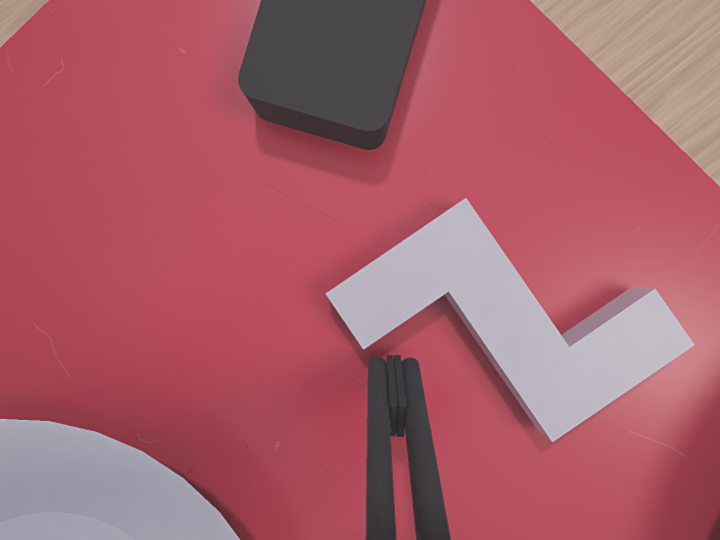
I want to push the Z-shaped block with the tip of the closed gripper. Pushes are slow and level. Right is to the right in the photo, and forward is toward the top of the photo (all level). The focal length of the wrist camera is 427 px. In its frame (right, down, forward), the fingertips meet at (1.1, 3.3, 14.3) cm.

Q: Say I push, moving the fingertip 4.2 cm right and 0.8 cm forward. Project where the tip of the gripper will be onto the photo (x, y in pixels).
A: (518, 346)

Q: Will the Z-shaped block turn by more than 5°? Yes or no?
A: Yes
